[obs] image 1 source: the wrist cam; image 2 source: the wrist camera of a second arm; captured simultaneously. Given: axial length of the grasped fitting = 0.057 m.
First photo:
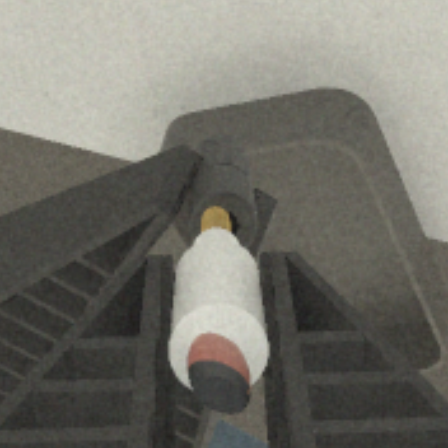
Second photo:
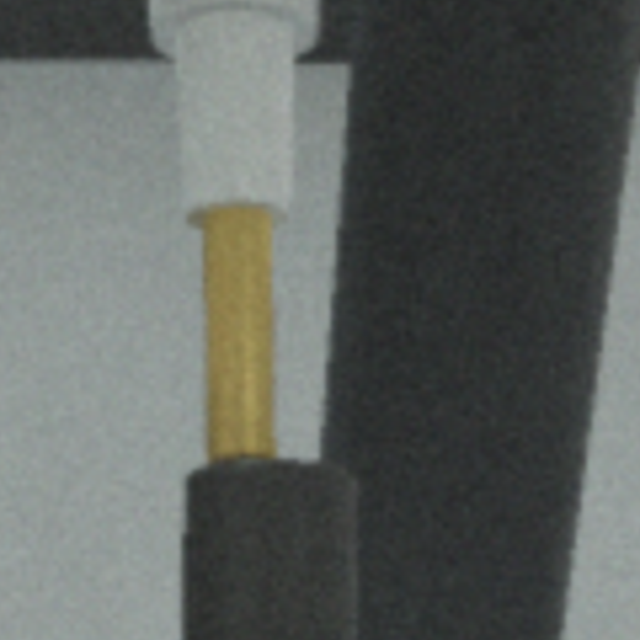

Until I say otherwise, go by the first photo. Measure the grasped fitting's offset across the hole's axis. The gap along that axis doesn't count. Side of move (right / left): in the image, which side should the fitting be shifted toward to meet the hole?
Right
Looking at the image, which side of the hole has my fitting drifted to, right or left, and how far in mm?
Left, 1 mm
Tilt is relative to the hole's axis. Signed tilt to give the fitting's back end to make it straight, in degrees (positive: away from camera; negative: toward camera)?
+1.9°
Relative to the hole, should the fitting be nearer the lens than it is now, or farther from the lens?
Farther
